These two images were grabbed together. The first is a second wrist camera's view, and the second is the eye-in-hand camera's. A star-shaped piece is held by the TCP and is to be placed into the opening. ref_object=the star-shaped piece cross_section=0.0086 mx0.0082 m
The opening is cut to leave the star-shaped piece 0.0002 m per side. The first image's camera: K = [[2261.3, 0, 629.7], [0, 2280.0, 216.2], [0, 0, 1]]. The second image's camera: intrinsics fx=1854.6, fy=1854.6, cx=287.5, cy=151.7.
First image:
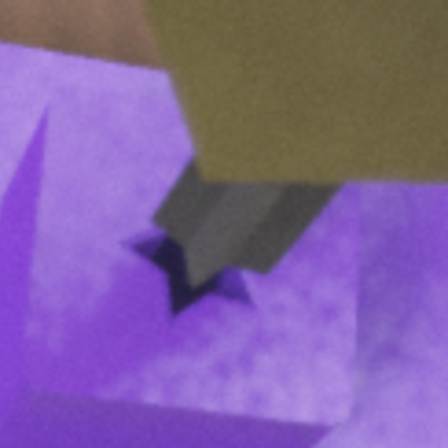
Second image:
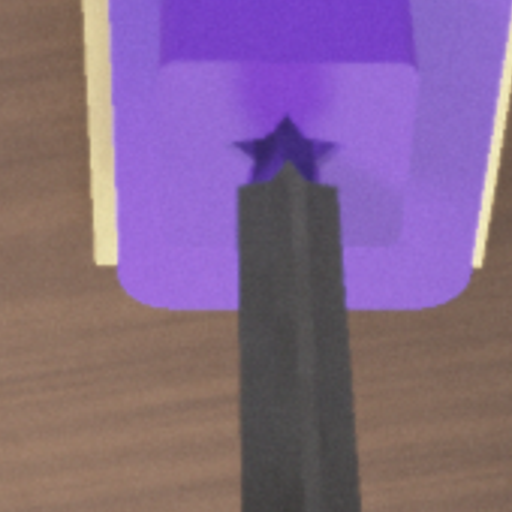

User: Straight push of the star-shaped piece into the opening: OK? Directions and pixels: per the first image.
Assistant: Yes. It's lined up and straight, so push it straight in.
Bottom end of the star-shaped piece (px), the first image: x=216, y=230
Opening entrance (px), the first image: x=201, y=254
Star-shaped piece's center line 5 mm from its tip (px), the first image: x=235, y=204
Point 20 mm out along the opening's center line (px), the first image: x=281, y=146
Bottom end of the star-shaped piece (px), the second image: x=286, y=197
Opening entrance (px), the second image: x=285, y=159
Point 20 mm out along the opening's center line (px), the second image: x=292, y=337
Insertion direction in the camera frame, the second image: [-0.03, -0.70, 0.72]
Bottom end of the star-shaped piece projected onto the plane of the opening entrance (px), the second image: x=284, y=158
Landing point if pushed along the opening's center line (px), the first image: x=199, y=254
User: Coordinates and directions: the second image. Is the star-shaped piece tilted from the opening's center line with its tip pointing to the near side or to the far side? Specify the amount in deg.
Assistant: 0.0 degrees
